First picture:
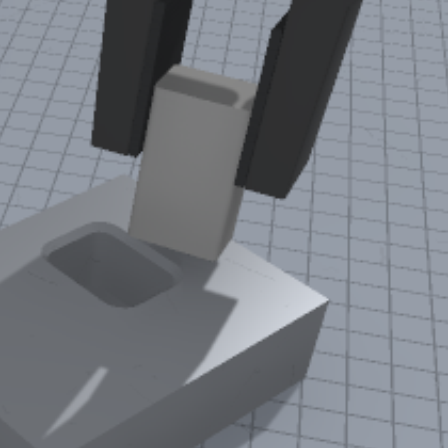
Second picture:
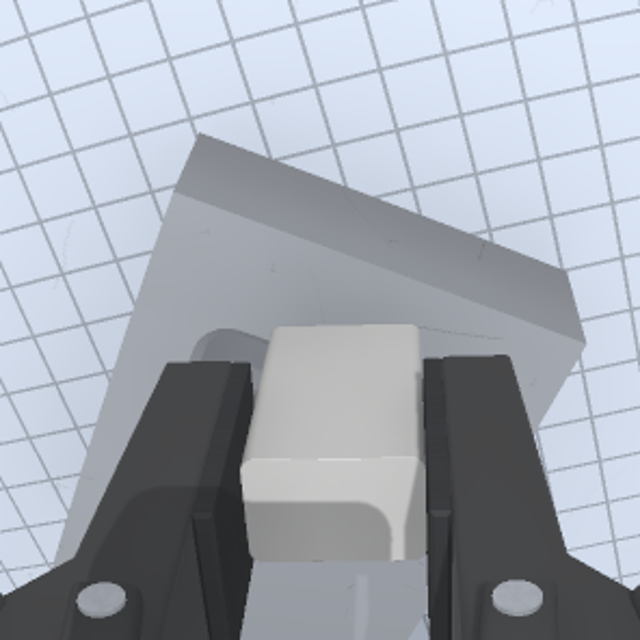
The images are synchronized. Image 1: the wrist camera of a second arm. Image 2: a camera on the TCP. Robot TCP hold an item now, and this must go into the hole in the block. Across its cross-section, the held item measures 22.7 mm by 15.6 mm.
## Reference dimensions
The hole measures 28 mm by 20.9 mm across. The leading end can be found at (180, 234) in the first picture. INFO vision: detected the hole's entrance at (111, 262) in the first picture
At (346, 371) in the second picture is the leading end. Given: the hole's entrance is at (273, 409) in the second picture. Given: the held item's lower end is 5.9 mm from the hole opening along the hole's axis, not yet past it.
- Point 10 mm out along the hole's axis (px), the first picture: (116, 228)
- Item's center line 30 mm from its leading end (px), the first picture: (205, 120)
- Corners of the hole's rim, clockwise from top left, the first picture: (41, 251), (102, 222), (183, 275), (121, 307)
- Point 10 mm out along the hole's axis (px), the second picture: (267, 446)
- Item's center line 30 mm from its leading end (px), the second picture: (337, 477)
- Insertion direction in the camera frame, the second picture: [0.02, -0.51, 0.86]
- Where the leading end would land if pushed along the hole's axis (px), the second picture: (348, 350)
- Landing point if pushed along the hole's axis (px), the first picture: (176, 254)
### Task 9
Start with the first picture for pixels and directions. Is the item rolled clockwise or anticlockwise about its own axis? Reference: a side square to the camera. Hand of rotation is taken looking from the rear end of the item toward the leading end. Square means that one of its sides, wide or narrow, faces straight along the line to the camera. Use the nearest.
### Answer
Clockwise
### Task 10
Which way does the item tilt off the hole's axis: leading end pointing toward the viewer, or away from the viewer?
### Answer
Toward
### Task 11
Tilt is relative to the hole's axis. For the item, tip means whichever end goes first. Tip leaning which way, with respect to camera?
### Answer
Toward the camera.
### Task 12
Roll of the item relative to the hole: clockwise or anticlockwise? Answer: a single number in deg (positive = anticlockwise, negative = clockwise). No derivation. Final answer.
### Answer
+24
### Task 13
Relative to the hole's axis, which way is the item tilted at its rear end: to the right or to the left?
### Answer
Right
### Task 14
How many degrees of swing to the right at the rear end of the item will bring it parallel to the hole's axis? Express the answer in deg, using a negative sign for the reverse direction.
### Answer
-2
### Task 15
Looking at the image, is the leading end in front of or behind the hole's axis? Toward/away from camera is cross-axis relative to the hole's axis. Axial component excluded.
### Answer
Behind
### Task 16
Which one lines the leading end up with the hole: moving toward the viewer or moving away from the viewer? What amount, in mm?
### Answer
Toward, 7.4 mm
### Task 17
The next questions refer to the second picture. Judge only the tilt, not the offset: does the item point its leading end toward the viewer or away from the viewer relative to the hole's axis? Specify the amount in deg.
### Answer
Away, 5°
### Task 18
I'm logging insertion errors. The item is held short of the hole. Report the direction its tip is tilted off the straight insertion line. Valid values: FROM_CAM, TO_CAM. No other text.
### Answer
FROM_CAM
